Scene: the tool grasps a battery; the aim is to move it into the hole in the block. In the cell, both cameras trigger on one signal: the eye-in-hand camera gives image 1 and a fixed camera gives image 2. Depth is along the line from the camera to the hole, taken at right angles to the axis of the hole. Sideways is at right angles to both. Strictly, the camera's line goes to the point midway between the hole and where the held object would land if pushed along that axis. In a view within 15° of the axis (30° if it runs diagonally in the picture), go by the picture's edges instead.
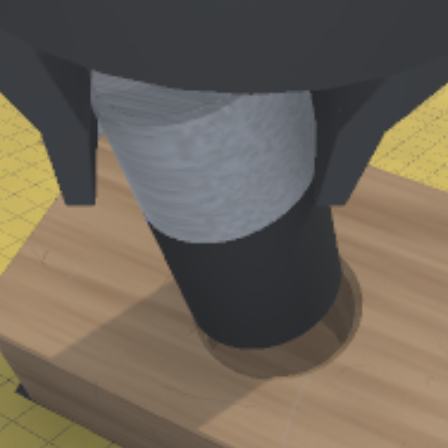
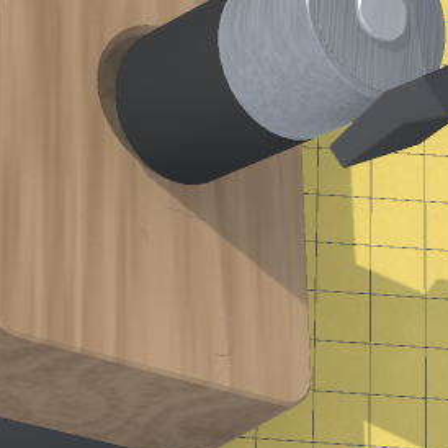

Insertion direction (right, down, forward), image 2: [-0.49, 0.33, 0.81]
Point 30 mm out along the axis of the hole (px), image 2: (256, 35)
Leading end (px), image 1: (263, 283)
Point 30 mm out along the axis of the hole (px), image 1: (275, 215)
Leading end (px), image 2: (180, 107)
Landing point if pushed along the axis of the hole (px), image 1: (263, 295)
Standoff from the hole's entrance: 5 mm
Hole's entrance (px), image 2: (171, 103)
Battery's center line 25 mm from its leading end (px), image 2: (255, 71)
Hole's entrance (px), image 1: (276, 305)

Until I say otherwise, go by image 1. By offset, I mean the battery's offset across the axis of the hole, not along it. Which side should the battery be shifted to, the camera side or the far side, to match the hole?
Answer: The camera side, 3 mm.

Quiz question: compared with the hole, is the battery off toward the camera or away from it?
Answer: Away from it
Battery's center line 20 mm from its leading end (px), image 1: (243, 222)

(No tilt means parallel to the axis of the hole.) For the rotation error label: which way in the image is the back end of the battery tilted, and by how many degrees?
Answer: Left, 10°
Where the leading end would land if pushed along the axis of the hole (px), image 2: (167, 117)
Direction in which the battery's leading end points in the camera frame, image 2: [-0.51, 0.16, 0.84]

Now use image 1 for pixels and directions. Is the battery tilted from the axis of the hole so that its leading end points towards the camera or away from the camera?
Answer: Towards

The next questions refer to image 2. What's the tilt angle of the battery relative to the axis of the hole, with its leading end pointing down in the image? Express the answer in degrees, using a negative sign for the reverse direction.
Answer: -8

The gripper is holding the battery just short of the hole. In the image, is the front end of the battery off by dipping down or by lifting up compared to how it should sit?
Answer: up
